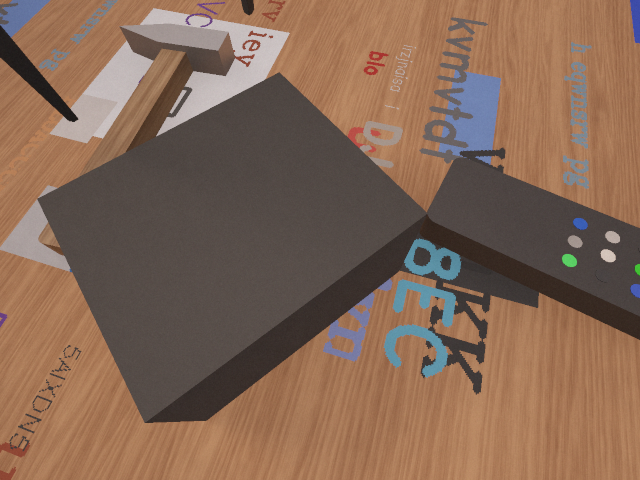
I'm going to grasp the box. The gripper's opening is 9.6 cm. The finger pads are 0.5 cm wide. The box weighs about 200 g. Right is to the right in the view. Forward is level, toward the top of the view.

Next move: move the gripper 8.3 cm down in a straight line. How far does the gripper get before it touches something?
About 7.5 cm
